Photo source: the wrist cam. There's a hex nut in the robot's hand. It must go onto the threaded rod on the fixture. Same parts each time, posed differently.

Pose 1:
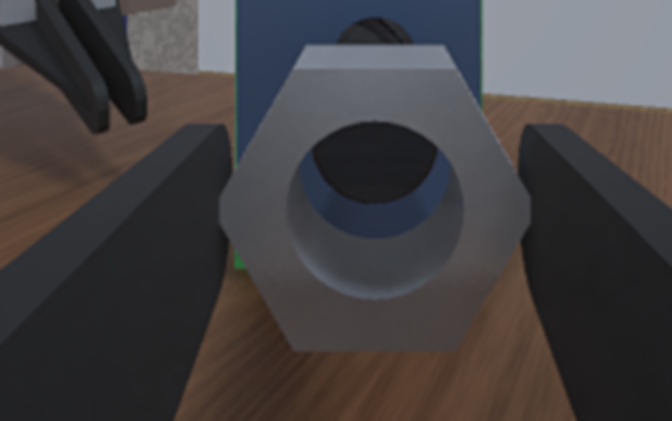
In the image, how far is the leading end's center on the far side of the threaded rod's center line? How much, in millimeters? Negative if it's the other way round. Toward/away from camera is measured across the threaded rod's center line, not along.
0.0
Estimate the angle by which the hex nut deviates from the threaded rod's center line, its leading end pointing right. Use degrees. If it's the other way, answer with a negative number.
0
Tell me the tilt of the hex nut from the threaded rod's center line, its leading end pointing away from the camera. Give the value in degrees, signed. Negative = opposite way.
0
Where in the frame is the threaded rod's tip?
[375, 140]
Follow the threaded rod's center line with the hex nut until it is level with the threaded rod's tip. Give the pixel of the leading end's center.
[375, 140]

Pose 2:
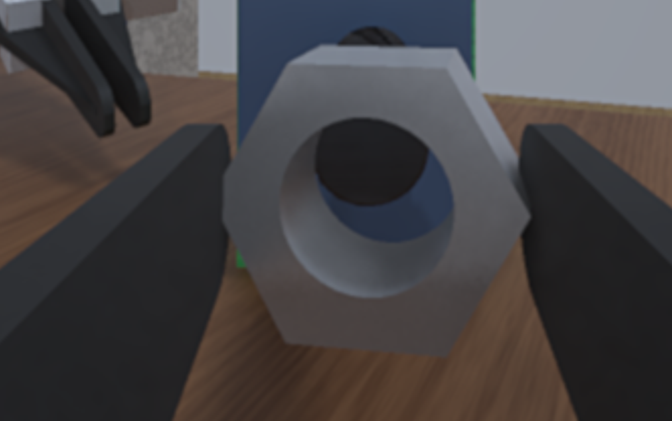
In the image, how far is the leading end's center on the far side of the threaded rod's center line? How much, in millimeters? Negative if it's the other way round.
-3.0
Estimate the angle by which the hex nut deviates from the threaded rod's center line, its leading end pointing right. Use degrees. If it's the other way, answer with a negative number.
+10
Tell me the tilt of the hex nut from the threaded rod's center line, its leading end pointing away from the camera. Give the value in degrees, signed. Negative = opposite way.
+2
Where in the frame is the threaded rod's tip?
[369, 147]
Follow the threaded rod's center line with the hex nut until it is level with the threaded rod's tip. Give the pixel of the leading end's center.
[385, 128]

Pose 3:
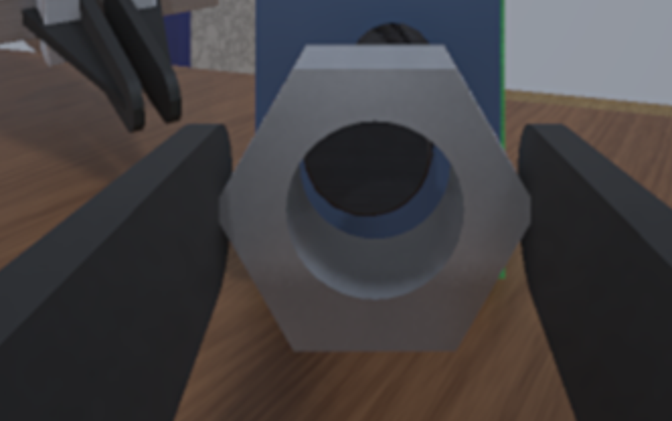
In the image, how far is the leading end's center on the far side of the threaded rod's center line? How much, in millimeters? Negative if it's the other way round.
-1.9
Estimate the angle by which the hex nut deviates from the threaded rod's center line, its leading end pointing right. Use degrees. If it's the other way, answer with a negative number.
-4
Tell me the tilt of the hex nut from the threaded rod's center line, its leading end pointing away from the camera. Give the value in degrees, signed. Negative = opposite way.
+1
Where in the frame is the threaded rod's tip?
[366, 152]
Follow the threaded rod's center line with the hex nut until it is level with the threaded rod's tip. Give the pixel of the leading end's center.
[380, 143]

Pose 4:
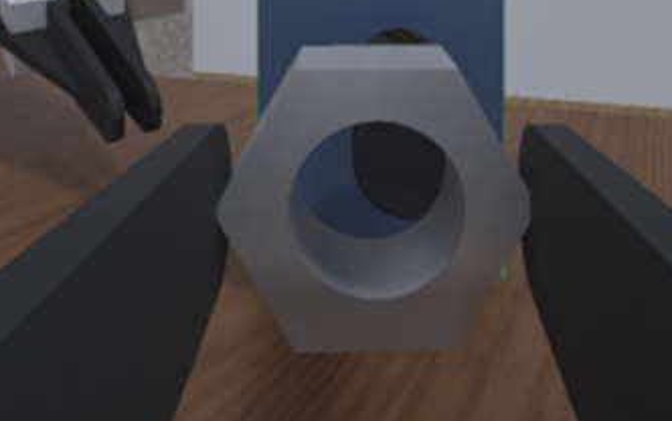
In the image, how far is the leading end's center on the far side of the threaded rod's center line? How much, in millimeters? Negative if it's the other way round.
-3.3
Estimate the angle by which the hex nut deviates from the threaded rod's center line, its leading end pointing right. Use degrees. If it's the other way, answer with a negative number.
-2
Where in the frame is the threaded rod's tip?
[416, 157]
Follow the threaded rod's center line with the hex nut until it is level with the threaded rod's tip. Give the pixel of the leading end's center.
[370, 140]

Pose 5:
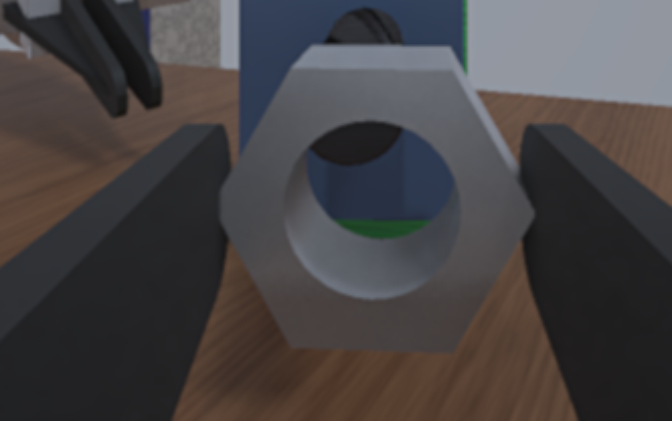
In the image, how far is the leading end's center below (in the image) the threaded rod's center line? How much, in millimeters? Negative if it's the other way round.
+0.4
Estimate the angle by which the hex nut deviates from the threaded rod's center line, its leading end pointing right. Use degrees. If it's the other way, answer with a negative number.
+2
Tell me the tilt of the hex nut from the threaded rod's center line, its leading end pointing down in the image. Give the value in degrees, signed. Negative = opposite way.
0
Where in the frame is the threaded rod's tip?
[349, 110]
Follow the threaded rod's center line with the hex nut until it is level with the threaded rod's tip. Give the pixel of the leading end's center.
[384, 113]

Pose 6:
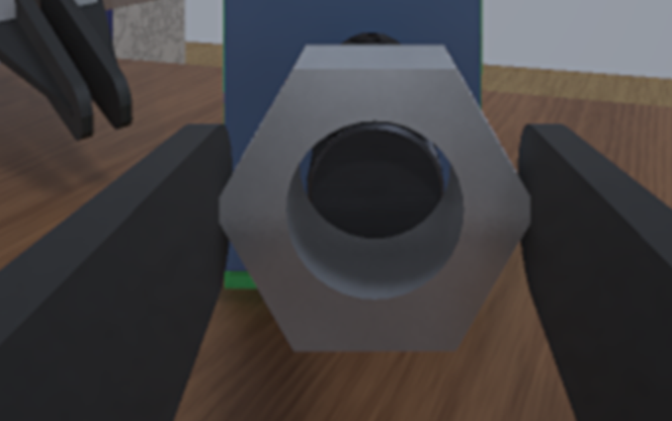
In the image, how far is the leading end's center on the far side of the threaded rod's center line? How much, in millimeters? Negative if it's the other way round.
-5.1
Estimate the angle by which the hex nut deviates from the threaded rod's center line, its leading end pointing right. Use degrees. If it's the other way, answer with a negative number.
+1
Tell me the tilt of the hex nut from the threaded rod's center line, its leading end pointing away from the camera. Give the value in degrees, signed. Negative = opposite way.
+2
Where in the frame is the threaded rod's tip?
[376, 193]
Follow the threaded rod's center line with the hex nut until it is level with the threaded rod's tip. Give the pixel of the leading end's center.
[374, 156]

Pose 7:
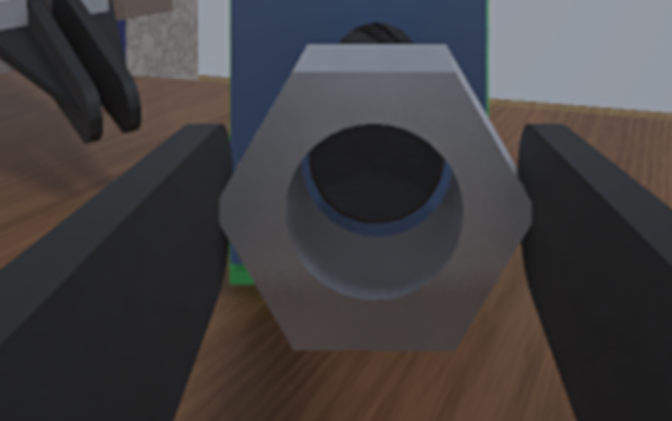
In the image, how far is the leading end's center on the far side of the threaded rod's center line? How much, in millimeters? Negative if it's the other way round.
-0.1
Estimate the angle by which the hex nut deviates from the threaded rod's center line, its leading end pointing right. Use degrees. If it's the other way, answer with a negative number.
+1
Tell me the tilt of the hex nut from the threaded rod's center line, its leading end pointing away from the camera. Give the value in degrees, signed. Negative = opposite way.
-2
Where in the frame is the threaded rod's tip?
[376, 156]
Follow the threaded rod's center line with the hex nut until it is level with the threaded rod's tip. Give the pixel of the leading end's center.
[376, 155]

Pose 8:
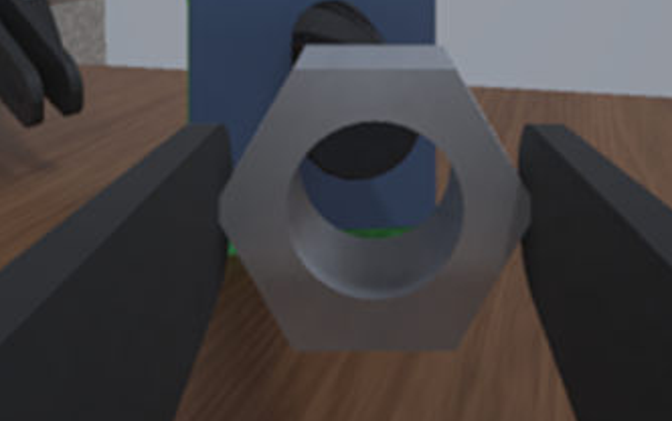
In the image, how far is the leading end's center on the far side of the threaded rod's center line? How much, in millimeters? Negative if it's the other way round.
+3.4
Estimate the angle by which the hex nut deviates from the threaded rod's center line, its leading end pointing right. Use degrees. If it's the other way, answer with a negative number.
+6
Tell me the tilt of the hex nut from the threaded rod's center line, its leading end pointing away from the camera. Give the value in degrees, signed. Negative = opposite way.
+3
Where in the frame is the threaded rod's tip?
[359, 117]
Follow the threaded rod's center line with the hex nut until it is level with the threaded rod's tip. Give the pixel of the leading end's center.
[366, 139]
